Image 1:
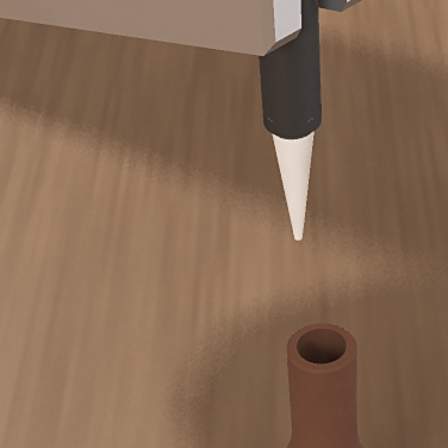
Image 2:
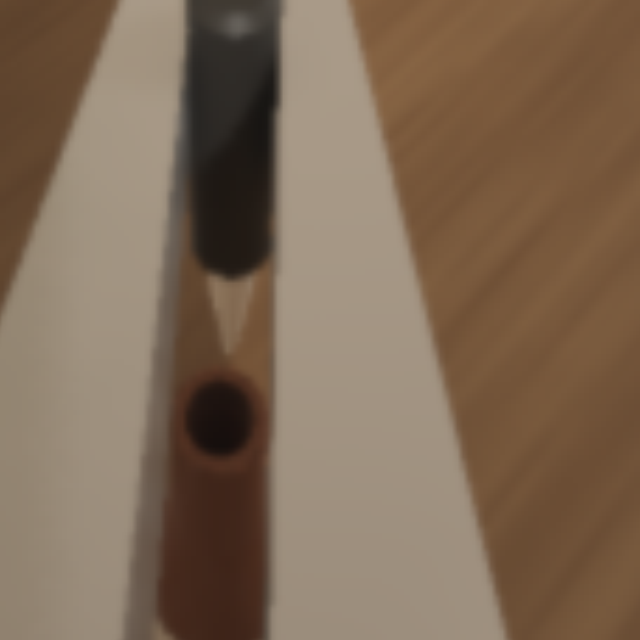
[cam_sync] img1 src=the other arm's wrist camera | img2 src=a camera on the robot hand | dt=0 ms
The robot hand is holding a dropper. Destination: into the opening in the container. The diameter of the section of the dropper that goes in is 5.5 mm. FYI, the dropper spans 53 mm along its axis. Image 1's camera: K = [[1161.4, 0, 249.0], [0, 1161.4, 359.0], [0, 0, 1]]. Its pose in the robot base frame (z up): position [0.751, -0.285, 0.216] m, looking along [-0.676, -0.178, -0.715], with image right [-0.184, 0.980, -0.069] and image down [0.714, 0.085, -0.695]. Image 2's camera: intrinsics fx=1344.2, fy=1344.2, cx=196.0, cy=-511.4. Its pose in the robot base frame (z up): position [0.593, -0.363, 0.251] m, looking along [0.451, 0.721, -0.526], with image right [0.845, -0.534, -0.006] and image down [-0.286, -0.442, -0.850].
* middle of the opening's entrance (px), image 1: (321, 345)
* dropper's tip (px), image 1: (298, 237)
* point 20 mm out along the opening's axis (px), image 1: (317, 242)
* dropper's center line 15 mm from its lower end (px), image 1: (293, 147)
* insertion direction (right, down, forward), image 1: [0.07, 0.70, 0.72]
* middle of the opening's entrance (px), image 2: (219, 418)
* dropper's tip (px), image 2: (229, 348)
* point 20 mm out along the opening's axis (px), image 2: (220, 318)
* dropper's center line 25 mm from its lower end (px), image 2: (231, 199)
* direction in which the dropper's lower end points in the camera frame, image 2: [0.01, 0.85, 0.53]
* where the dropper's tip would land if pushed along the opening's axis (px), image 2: (228, 447)
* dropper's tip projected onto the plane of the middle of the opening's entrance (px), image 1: (303, 341)

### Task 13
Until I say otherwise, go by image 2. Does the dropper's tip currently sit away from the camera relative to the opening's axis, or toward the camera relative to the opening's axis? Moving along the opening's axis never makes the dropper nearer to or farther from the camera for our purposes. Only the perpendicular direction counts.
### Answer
toward

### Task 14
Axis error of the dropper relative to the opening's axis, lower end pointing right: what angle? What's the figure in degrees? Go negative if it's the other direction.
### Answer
0

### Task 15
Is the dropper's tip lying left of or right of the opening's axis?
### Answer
right

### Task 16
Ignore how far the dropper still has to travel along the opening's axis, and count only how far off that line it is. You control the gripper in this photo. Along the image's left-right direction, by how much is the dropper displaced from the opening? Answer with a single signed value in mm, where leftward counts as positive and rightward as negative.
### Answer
-1 mm

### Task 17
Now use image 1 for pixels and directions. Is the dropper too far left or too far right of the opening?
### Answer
left
